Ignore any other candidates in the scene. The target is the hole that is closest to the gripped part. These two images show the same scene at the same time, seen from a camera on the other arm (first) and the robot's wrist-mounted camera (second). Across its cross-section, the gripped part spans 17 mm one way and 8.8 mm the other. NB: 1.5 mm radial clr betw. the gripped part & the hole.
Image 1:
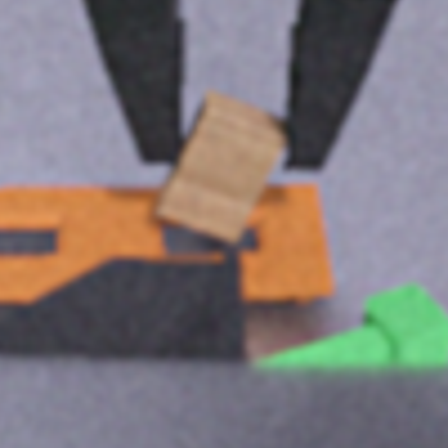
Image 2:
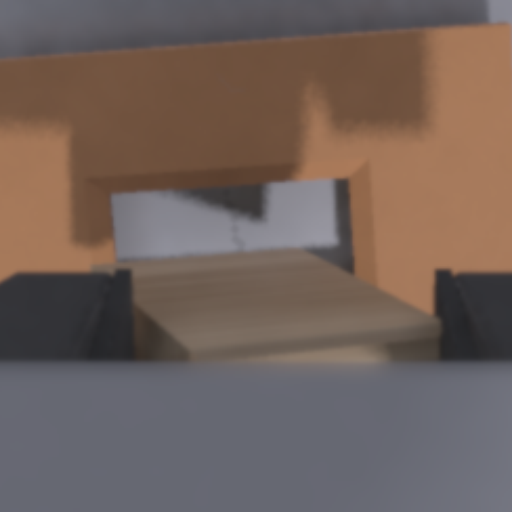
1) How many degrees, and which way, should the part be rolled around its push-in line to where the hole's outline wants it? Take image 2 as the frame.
4° counterclockwise.

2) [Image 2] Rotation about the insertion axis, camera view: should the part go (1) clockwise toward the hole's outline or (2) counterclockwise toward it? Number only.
2

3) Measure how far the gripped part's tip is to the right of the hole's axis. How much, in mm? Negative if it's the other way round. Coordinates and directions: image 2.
-2.1

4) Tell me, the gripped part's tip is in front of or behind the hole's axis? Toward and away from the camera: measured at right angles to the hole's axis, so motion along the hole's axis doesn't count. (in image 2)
Behind

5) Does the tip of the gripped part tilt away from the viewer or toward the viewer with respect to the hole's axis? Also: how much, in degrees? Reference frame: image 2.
7 degrees away
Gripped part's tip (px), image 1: (196, 218)
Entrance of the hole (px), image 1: (210, 232)
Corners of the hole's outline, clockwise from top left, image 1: (161, 217), (257, 215), (260, 248), (162, 250)
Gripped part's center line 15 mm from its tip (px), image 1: (224, 159)
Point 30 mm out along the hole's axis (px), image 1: (212, 107)
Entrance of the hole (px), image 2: (233, 258)
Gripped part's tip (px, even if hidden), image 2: (195, 308)
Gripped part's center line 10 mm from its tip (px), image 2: (236, 340)
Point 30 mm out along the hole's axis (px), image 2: (211, 378)
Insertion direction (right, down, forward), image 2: [0.01, -0.17, 0.99]
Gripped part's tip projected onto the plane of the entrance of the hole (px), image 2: (200, 290)
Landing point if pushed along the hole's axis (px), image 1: (196, 240)
